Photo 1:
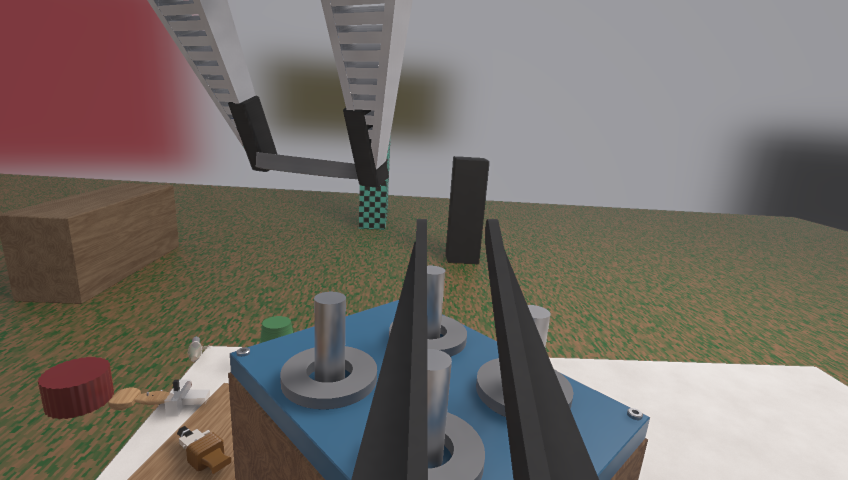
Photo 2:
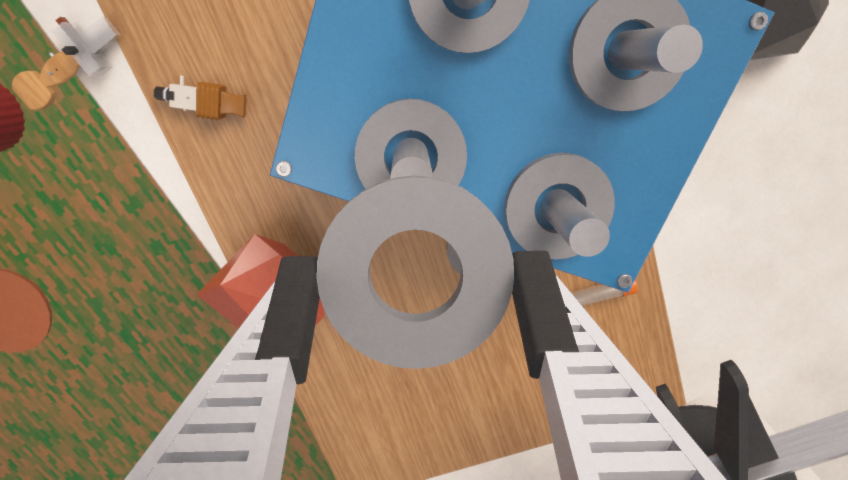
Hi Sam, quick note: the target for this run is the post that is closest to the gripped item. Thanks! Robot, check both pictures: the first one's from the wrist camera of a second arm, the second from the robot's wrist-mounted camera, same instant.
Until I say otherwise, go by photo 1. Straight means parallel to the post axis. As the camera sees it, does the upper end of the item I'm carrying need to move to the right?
No
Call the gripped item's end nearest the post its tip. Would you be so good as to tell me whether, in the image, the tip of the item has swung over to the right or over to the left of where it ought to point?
It has swung 4° over to the left.
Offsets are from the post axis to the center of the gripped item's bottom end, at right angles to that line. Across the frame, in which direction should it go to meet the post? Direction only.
right
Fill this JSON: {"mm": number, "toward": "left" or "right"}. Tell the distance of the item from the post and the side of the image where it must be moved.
{"mm": 6, "toward": "right"}
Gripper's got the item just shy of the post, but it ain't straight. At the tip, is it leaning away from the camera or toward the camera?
Toward
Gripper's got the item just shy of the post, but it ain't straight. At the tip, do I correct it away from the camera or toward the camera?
Away
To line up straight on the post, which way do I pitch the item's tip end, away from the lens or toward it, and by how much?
Away from the lens, 6°
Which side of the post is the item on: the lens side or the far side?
the lens side
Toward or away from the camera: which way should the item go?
Away from the camera
